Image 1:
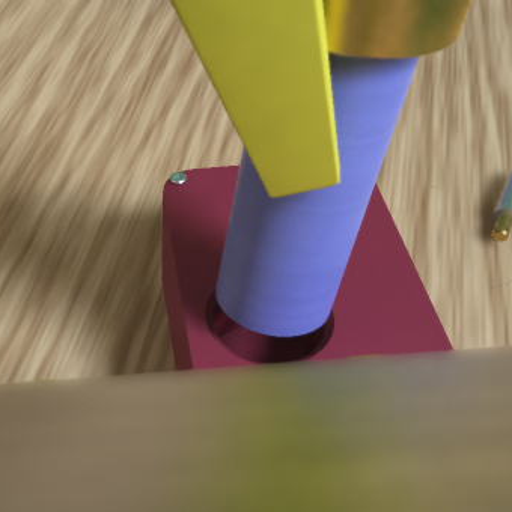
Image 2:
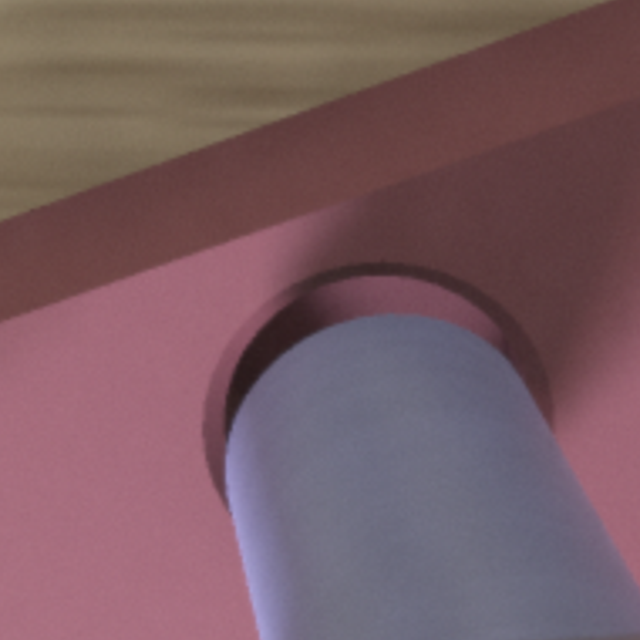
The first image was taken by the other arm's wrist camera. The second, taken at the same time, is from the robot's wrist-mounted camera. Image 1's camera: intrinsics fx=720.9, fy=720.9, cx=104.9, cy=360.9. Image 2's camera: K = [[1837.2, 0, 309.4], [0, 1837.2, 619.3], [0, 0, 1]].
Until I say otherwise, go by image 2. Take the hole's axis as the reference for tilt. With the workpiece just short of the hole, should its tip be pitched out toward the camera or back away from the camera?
Back away from the camera

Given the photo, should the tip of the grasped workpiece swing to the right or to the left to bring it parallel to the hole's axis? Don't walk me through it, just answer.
right

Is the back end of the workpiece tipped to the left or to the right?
right

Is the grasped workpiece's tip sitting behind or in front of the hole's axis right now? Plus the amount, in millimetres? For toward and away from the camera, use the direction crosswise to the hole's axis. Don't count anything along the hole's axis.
0.0 mm
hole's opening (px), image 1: (269, 315)
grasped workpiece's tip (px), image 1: (272, 297)
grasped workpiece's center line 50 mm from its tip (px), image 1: (321, 117)
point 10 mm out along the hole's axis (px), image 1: (274, 289)
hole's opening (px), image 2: (378, 431)
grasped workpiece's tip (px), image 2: (383, 461)
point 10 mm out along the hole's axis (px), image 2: (383, 475)
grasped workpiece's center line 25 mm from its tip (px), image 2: (437, 602)
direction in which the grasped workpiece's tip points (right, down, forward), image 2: [-0.15, -0.53, 0.83]
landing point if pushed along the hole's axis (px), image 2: (379, 431)
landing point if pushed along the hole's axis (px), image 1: (269, 315)
